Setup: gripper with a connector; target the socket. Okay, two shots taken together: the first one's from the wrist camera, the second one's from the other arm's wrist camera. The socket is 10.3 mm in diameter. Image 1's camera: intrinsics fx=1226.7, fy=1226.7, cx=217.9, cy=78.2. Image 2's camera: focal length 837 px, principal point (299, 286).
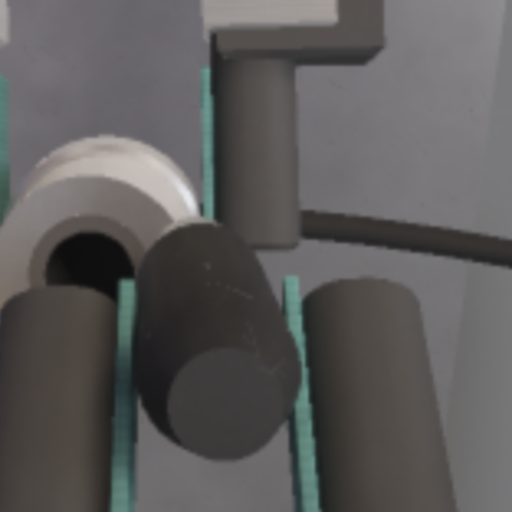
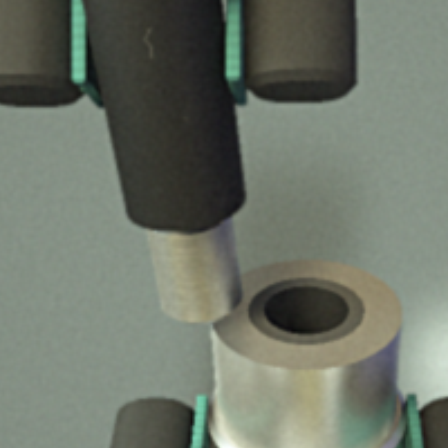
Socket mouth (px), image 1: (89, 275)
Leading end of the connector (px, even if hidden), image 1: (193, 256)
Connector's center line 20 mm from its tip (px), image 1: (203, 301)
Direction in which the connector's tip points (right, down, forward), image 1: [-0.07, -0.07, 0.99]
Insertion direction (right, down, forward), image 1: [-0.01, -0.08, 1.00]
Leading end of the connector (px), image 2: (203, 308)
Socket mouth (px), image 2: (306, 309)
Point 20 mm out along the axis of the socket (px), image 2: (305, 156)
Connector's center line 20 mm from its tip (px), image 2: (177, 150)
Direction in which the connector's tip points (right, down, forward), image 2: [0.07, 0.83, 0.55]
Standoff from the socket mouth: 1.9 mm
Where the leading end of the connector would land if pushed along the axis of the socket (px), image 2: (205, 321)
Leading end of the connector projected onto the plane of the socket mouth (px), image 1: (194, 252)

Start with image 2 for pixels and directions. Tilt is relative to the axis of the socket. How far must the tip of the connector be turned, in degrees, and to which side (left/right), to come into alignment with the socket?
4 degrees, left

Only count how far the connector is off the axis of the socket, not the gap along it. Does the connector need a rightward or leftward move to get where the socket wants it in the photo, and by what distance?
Rightward, 12.1 mm

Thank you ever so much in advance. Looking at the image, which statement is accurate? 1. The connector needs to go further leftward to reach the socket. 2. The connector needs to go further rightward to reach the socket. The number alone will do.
2

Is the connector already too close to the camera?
Yes

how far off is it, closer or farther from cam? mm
closer, 1.5 mm
